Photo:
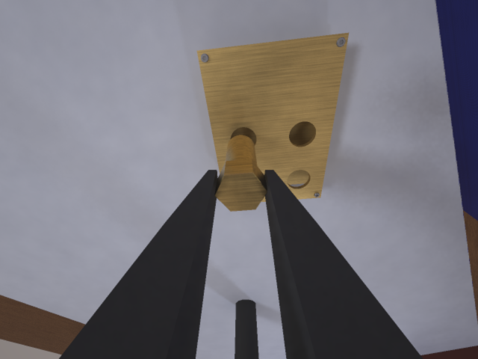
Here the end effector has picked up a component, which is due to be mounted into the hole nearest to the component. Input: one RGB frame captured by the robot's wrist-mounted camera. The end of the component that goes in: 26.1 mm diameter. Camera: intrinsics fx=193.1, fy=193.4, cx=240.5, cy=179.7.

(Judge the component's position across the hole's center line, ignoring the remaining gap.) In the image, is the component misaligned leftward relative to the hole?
Yes

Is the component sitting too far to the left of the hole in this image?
Yes

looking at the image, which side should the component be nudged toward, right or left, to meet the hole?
right
